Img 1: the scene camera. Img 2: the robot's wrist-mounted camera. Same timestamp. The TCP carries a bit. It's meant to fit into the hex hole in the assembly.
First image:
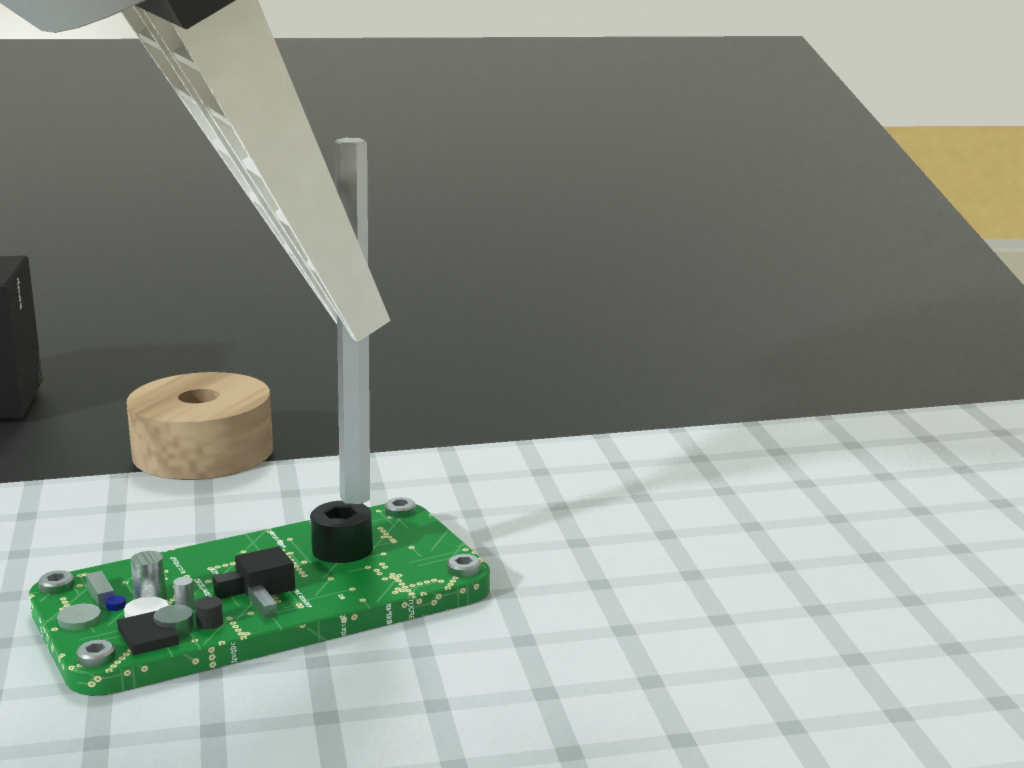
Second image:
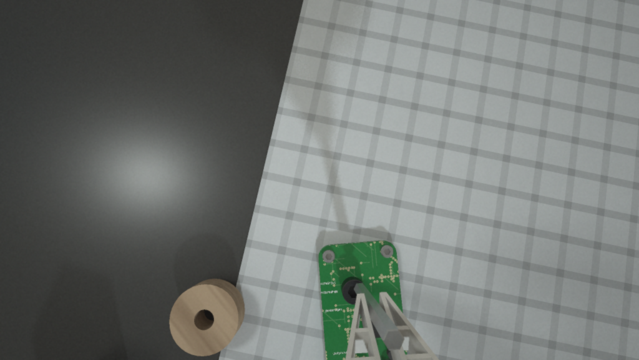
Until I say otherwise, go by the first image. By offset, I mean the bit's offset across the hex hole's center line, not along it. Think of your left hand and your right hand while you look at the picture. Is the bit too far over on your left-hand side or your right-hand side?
It's too far over on the right-hand side.

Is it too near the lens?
Yes

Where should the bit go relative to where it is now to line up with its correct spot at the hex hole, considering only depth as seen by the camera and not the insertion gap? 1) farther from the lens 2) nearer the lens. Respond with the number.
1

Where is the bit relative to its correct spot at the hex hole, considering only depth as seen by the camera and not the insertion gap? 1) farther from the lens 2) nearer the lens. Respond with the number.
2

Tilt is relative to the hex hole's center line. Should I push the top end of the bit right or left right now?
Left

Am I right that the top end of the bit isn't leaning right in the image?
No
